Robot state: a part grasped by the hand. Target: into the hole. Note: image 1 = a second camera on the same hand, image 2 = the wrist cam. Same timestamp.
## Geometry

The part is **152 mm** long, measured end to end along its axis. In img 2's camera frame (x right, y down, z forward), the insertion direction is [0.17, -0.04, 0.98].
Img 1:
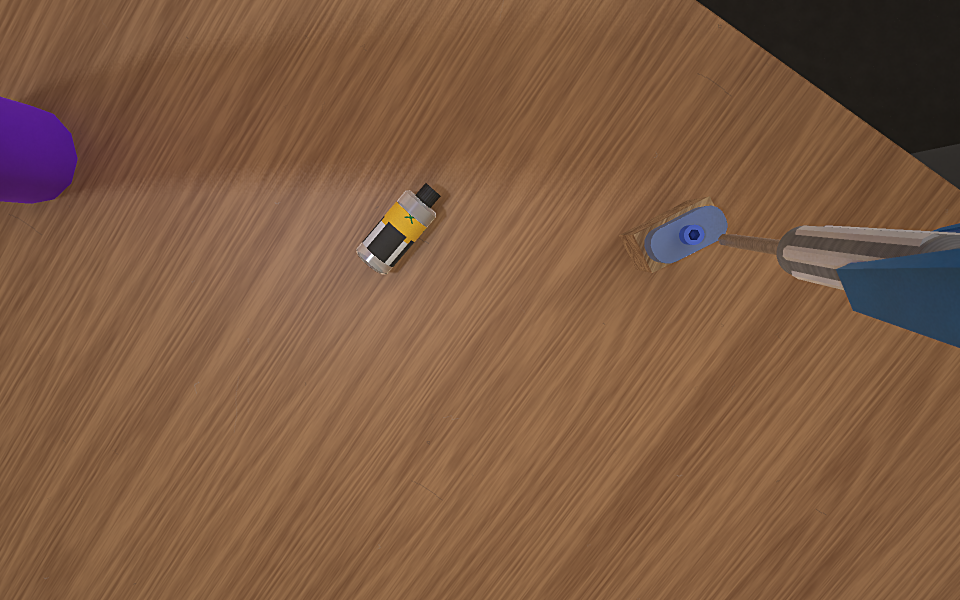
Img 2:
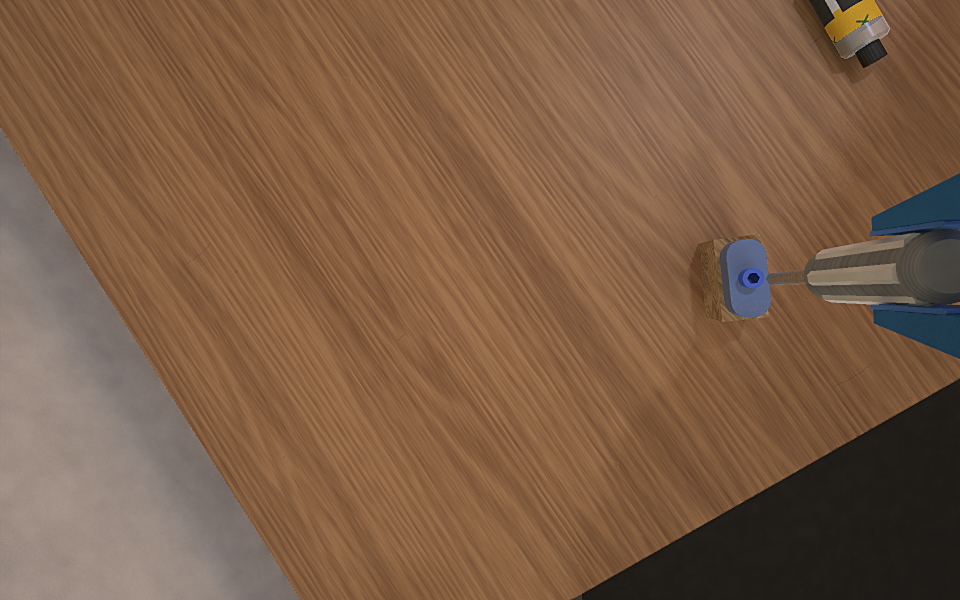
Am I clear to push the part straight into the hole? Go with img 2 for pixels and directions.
Not yet. Tilt the part's rear end 3° away from the camera, pivoting on its tip. Twist it 5° counterclockwise, as seen from its rear end. Shift the part 3 mm away from the camera. Then push it straight in.
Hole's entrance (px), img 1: (694, 234)
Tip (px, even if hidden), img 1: (723, 239)
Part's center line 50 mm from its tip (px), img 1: (769, 246)
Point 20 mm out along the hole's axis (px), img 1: (706, 234)
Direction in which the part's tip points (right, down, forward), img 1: [0.04, -0.18, 0.98]
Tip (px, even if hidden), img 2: (772, 278)
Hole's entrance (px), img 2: (753, 278)
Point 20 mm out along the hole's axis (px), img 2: (765, 278)
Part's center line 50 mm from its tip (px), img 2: (806, 276)
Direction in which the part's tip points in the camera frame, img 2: [0.23, -0.02, 0.97]
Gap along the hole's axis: 41 mm
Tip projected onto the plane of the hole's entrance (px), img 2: (747, 278)
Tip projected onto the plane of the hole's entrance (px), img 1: (696, 239)

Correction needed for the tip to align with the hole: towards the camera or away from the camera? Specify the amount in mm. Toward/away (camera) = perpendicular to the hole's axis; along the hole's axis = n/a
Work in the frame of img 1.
Towards, 1 mm

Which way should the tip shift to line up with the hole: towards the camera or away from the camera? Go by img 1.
Towards
